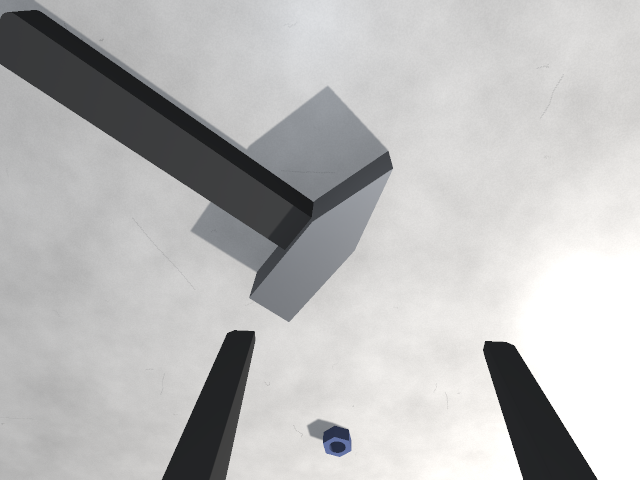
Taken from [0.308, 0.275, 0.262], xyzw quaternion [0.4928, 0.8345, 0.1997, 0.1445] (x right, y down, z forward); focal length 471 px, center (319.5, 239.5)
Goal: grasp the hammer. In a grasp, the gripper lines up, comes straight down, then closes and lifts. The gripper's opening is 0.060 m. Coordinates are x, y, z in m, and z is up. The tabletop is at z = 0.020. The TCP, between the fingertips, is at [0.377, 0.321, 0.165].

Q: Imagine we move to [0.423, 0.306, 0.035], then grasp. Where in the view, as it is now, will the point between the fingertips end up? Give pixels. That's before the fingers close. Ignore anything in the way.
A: [288, 226]

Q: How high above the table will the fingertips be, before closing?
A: 0.015 m

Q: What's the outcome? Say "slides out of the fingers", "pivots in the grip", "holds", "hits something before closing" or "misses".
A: hits something before closing
